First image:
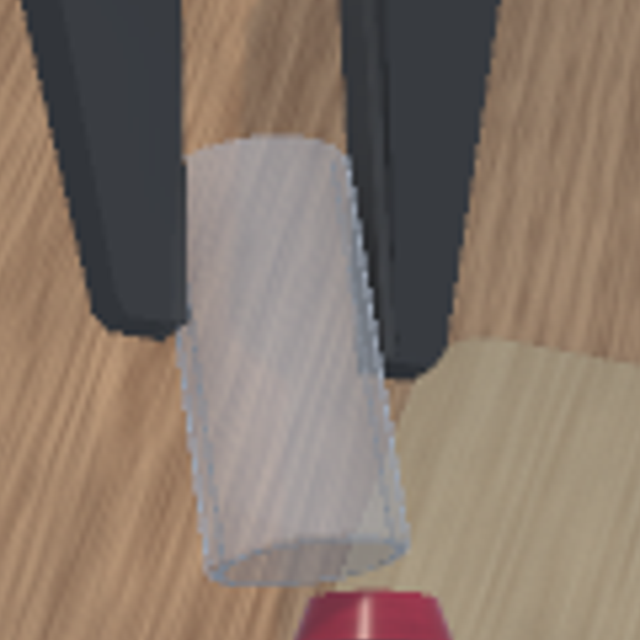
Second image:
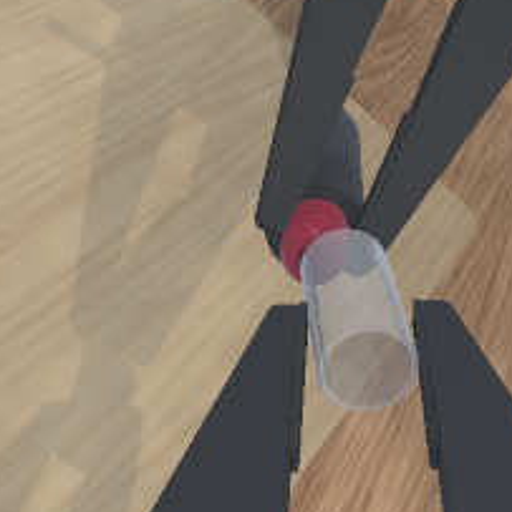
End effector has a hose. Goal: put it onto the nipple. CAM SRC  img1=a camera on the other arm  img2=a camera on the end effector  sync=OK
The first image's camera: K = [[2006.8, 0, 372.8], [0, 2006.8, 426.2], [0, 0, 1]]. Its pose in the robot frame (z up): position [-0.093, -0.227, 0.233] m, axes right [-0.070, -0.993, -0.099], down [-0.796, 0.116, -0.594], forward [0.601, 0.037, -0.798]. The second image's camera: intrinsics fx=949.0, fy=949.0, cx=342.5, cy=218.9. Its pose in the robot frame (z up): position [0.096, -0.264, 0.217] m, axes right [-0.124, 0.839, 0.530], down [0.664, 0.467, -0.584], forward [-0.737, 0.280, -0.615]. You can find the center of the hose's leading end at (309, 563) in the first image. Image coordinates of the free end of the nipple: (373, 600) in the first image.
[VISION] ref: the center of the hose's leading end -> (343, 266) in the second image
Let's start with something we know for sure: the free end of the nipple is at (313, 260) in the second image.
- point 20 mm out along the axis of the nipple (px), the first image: (373, 331)
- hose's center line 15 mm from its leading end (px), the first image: (280, 363)
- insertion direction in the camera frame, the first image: [0.00, 0.97, -0.23]
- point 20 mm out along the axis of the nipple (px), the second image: (310, 310)
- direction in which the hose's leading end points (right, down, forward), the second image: [-0.11, -0.43, 0.89]
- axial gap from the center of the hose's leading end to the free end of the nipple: 2 mm
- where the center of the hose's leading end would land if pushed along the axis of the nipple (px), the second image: (343, 261)
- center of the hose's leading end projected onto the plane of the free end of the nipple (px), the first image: (308, 595)

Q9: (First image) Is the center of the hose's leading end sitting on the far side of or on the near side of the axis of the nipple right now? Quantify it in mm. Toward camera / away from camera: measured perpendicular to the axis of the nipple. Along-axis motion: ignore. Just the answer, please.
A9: 2 mm to the near side

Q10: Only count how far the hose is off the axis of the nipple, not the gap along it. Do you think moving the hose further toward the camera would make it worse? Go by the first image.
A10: Yes

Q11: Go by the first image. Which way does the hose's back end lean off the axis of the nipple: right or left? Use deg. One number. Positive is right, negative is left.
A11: -9

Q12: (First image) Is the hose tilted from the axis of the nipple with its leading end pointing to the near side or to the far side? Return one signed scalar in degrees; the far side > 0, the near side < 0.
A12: -3

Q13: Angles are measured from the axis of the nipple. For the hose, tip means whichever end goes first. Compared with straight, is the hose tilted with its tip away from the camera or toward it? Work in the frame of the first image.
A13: It's tilted with its tip toward the camera.

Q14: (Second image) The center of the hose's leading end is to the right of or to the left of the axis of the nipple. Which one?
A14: right

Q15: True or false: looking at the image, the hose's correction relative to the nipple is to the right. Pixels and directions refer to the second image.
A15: False
